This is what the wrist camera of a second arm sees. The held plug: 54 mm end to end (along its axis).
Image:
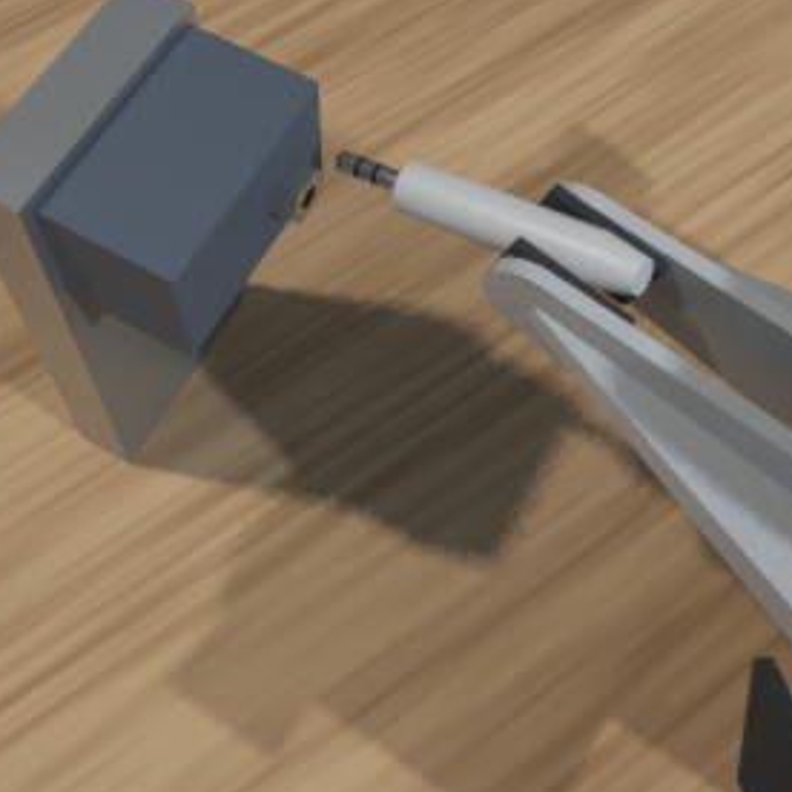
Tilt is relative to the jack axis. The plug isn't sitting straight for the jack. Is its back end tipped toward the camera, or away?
Toward

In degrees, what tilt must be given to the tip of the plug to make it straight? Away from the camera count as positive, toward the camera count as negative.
-18°

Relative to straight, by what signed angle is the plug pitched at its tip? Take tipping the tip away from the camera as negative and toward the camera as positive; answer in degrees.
-18°

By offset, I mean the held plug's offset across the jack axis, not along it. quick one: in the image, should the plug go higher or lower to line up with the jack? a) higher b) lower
b

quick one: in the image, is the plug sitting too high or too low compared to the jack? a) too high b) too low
a

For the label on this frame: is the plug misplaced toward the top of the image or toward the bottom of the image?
Top

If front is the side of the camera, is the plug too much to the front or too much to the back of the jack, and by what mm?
Too much to the back, 4.5 mm.

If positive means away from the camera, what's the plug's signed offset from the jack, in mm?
+4.5 mm

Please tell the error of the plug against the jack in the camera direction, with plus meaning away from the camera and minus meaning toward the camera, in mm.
+4.5 mm

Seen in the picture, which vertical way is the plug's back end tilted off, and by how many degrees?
Up, 3°

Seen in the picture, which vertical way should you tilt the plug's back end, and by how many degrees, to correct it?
Down, 3°

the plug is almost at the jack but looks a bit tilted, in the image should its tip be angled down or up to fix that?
its tip should be angled up.
